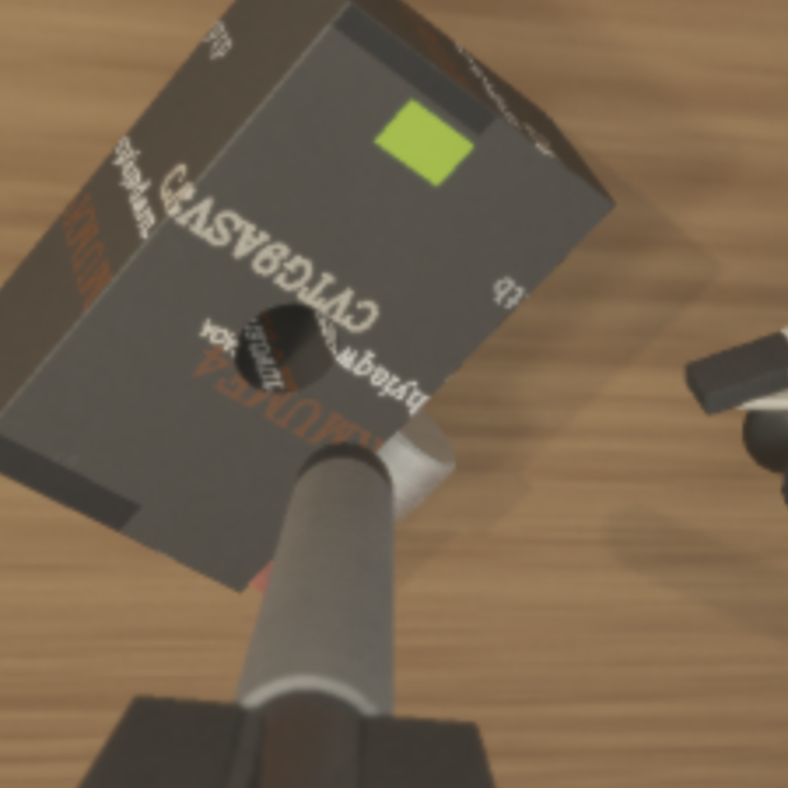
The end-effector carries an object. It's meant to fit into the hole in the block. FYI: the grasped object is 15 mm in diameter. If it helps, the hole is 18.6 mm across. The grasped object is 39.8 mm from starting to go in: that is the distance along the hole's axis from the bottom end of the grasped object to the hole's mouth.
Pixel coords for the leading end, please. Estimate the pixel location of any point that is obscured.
(344, 489)
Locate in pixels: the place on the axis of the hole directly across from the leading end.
(343, 494)
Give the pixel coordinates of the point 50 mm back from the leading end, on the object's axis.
(333, 568)
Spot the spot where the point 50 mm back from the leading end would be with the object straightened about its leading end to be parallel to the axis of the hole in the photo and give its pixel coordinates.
(438, 727)
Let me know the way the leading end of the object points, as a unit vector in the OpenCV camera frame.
[0.08, -0.16, 0.98]
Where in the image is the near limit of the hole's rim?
(270, 308)
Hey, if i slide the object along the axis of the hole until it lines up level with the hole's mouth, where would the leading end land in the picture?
(287, 344)
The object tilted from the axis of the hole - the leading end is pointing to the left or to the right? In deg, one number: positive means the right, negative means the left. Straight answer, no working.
6
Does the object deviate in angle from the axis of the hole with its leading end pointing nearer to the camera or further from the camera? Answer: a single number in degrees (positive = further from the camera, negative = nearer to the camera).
32
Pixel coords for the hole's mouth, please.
(287, 349)
